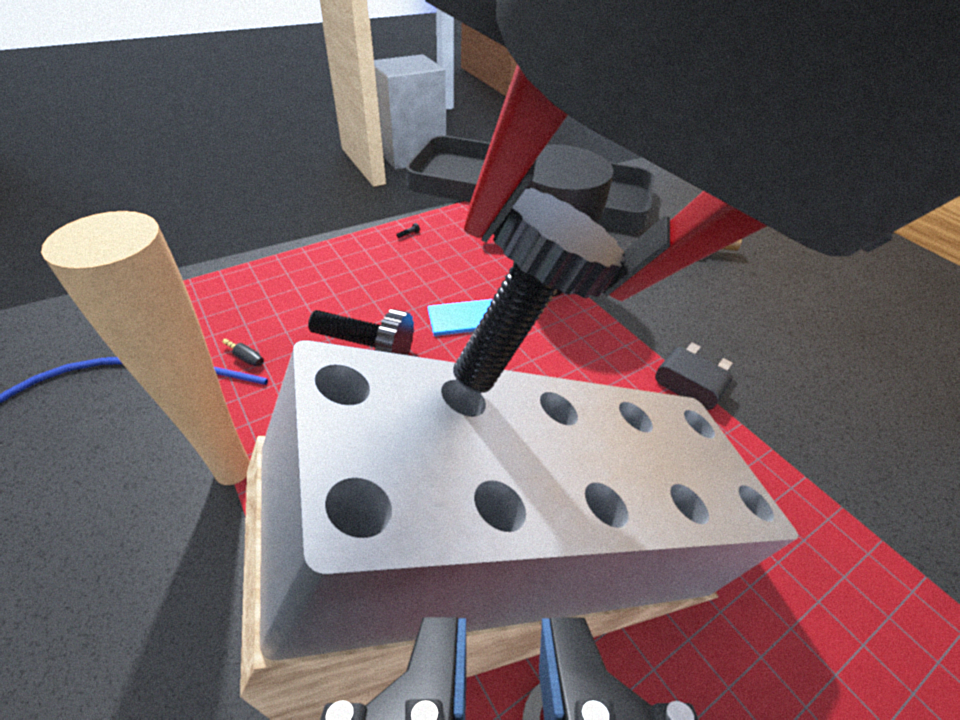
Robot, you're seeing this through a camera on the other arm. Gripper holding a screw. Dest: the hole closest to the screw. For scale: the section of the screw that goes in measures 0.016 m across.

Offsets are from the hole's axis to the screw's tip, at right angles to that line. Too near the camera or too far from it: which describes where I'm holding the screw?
Too far from it.

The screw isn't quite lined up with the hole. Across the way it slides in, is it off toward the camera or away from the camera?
away
